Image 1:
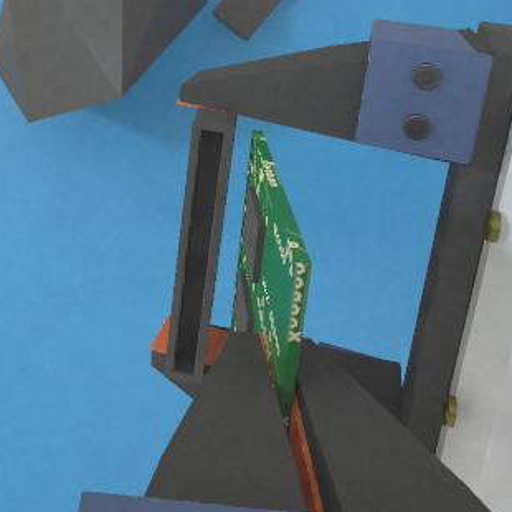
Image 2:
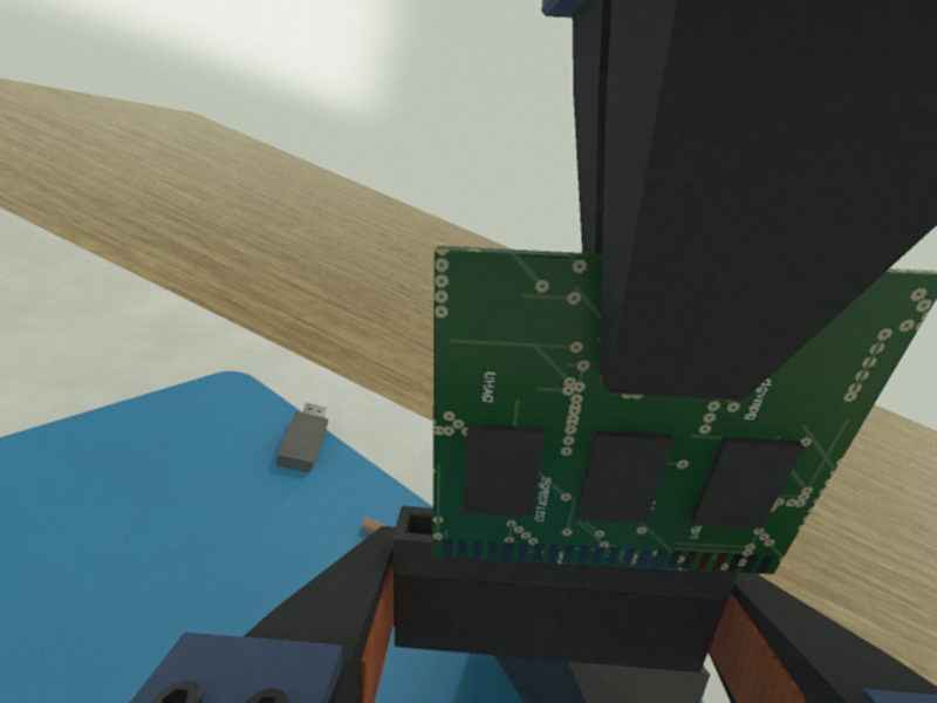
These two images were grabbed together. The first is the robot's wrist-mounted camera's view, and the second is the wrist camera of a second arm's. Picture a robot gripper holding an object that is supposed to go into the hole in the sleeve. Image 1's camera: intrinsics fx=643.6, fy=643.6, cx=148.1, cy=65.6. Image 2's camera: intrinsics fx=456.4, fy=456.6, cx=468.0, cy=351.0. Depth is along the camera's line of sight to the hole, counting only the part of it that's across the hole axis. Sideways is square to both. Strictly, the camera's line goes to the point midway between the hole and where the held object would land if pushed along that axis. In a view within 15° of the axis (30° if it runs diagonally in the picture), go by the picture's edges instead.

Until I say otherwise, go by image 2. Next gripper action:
Swing the object's back end 7 degrees away from the viewer, pivoting on its leading end. Shift the object 5.9 mm to the left and 6.3 mm away from the viewer. Then slide it straight in.
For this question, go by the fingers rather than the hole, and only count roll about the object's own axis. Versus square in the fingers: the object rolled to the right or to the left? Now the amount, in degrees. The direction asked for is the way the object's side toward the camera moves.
0 degrees
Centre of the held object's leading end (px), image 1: (242, 255)
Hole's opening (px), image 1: (197, 258)
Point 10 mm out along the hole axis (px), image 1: (191, 287)
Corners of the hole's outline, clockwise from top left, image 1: (201, 130), (223, 133), (193, 375), (173, 371)
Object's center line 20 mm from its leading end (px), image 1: (255, 327)
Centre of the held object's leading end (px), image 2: (601, 561)
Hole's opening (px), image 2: (562, 534)
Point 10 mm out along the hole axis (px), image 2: (571, 481)
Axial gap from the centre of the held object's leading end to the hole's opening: 3.2 mm
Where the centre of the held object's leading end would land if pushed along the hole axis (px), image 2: (597, 578)
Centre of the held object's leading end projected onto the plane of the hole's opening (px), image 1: (243, 247)
